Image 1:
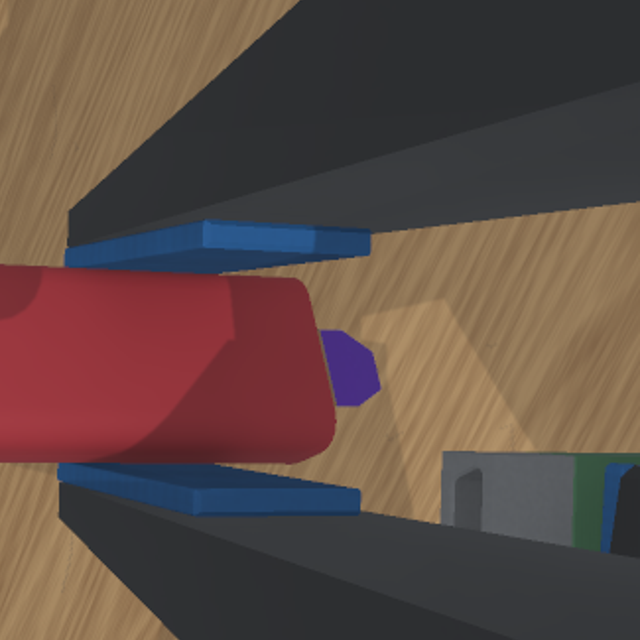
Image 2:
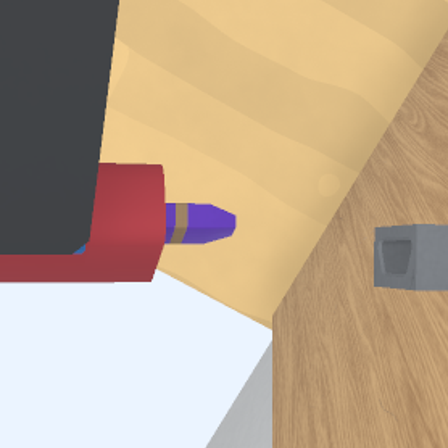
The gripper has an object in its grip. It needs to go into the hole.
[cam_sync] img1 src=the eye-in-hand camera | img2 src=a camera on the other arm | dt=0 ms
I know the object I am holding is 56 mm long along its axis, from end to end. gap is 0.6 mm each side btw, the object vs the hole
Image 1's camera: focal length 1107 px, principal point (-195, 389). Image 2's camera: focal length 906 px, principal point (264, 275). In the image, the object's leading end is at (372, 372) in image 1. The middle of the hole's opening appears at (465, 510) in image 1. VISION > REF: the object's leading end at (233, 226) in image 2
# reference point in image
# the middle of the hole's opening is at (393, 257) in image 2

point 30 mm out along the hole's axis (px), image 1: (244, 511)
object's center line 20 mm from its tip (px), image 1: (214, 368)
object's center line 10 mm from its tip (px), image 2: (159, 226)
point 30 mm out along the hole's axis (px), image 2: (148, 254)
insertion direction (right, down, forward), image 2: [0.97, 0.01, 0.24]
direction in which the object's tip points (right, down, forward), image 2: [0.97, 0.00, 0.24]
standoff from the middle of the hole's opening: 17 mm
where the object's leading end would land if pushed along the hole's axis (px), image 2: (351, 228)
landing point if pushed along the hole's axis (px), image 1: (495, 376)

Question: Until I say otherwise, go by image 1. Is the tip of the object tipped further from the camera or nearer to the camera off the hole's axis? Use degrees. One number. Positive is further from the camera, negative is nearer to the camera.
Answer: 0

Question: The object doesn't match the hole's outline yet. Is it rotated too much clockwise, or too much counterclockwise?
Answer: It's rotated too much counterclockwise.

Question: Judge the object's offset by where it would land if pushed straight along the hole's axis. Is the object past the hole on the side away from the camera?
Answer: No

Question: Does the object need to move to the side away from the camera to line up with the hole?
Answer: Yes

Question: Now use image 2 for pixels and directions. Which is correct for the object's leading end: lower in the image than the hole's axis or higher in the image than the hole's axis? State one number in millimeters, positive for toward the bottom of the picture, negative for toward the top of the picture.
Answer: -4

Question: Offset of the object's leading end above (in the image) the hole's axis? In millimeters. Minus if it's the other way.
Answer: +4
